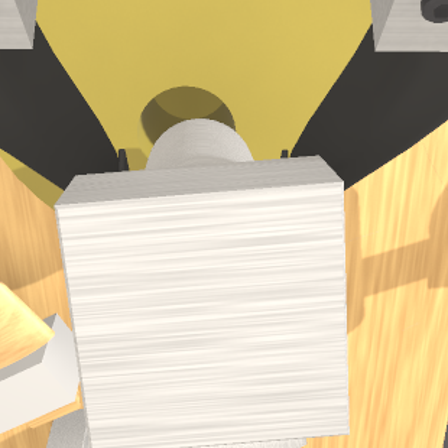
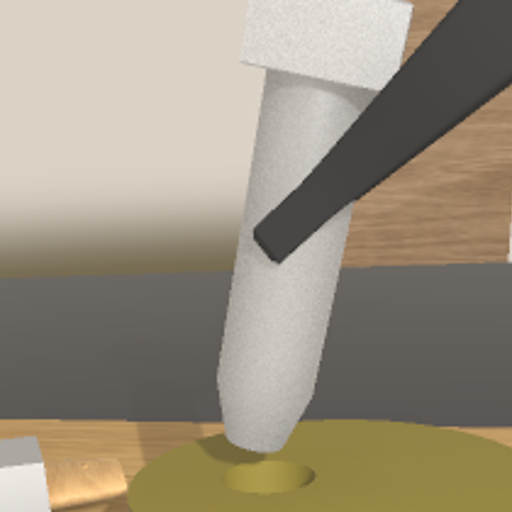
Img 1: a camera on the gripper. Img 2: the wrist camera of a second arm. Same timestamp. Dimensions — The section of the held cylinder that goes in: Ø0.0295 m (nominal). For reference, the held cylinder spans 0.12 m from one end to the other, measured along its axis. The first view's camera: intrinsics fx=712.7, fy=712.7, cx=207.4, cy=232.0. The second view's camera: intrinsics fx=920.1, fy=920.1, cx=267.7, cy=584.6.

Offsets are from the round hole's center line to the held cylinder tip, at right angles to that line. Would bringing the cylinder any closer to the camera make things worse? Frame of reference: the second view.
Yes
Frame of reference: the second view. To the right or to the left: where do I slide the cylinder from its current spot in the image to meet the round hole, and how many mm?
To the right, 3.8 mm
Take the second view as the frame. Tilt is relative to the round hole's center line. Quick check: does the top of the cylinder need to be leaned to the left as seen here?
Yes.
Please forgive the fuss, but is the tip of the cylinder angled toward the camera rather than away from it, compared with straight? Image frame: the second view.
No
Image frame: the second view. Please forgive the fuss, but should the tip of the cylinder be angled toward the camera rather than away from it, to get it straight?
Yes
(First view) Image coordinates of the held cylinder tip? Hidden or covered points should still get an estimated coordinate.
(199, 159)
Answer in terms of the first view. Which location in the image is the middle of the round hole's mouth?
(186, 134)
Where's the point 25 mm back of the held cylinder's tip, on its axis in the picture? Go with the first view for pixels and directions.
(200, 178)
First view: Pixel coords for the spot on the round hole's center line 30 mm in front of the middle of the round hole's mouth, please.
(184, 174)
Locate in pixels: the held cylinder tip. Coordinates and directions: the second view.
(254, 440)
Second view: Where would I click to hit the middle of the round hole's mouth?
(268, 476)
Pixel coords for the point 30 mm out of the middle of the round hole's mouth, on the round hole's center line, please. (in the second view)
(264, 384)
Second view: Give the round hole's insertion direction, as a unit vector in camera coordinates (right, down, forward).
[0.03, 0.90, 0.44]
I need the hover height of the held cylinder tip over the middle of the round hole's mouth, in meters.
0.0133
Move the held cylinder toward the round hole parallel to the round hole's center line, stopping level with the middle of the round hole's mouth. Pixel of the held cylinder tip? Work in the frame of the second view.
(256, 480)
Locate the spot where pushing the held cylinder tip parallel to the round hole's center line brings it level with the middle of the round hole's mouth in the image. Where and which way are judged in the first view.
(199, 142)
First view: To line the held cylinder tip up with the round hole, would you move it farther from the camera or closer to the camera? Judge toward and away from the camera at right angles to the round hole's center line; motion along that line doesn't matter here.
closer
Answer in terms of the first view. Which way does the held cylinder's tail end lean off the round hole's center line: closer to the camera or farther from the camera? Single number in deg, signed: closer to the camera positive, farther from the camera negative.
13
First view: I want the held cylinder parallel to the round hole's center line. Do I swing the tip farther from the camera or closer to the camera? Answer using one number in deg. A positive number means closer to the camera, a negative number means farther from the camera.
13
